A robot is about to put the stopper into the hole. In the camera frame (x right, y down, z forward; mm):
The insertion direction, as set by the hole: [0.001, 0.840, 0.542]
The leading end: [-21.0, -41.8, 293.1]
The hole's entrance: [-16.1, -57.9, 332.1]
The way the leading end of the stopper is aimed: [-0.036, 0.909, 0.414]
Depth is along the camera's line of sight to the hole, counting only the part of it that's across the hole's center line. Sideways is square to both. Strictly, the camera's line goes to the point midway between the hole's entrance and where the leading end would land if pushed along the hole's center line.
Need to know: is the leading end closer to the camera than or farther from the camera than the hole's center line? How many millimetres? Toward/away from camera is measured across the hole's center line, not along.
Closer, 41 mm
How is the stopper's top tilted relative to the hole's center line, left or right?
Right
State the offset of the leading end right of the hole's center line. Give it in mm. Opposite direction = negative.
-8
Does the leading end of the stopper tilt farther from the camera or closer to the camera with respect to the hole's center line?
Closer
